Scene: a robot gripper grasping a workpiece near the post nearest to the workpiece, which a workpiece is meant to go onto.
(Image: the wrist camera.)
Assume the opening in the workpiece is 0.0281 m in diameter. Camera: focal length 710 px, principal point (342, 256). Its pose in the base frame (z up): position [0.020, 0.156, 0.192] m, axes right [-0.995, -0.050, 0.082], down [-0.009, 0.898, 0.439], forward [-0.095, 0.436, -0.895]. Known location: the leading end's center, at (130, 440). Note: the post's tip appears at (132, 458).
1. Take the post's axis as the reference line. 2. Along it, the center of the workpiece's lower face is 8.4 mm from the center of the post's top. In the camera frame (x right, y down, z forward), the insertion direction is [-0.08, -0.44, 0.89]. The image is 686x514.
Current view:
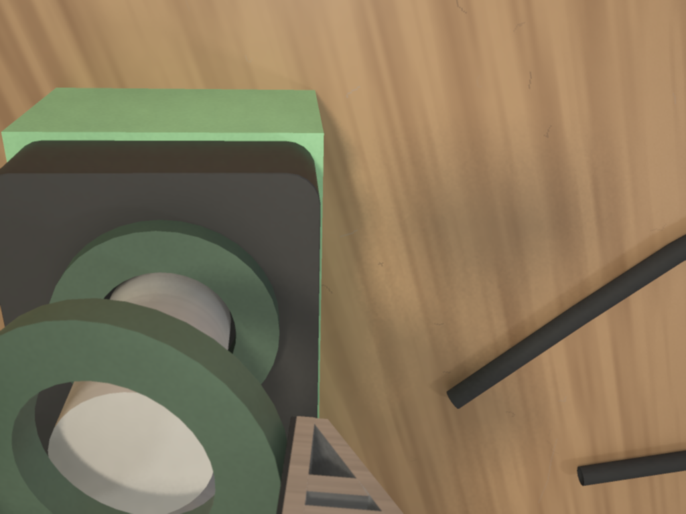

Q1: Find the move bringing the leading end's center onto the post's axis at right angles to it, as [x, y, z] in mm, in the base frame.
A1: [2.0, 10.6, 0.0]
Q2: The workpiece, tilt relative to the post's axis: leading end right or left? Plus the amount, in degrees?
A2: 13 degrees right
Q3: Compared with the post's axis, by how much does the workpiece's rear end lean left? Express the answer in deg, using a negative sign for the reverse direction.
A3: 13
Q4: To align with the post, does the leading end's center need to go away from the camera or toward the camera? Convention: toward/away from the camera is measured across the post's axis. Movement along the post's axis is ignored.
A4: Away
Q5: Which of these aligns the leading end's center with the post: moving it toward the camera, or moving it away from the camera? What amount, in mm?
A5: 10.7 mm away
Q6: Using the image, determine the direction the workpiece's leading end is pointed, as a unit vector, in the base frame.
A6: [-0.24, -0.01, -0.97]
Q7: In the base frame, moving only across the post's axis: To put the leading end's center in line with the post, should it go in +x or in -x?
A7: +x
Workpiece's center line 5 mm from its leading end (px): (114, 465)
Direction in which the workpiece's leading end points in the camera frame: [0.16, -0.43, 0.89]
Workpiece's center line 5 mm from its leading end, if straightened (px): (123, 466)
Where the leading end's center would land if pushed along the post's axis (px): (140, 403)
